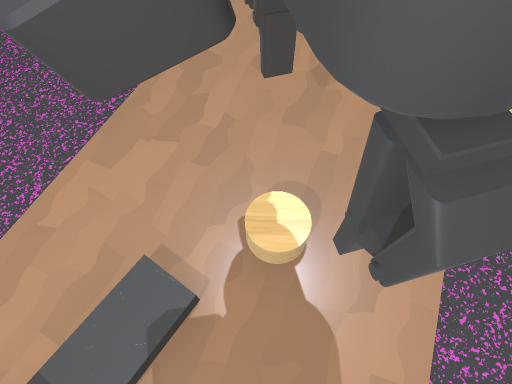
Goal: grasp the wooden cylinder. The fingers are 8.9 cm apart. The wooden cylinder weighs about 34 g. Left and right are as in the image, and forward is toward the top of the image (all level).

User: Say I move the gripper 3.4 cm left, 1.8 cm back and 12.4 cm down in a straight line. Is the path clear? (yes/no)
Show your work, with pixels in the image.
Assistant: Path of the gripper's tip: (309, 141) to (243, 265)
Height above the table: 13.6 cm to 1.2 cm
Nothing is in the way.
Answer: yes
